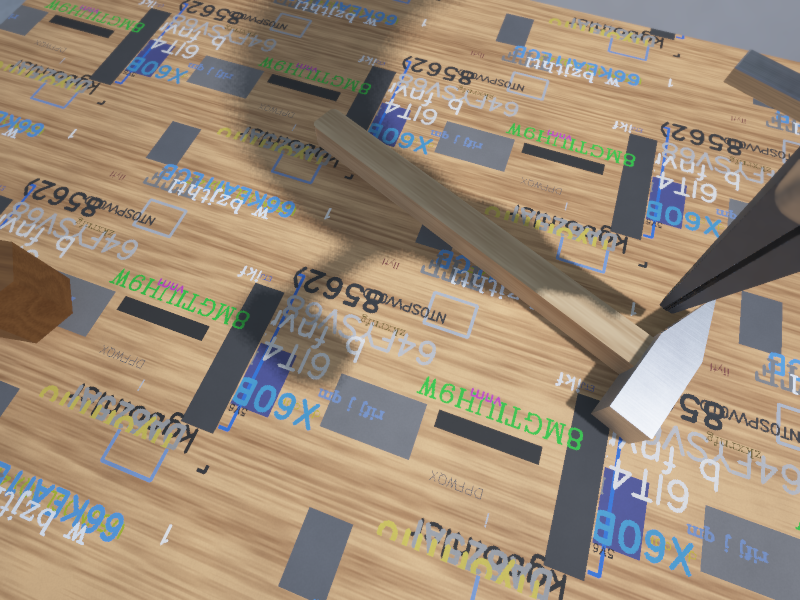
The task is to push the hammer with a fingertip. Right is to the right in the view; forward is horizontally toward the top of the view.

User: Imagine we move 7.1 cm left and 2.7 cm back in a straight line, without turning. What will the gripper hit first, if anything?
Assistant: The hammer
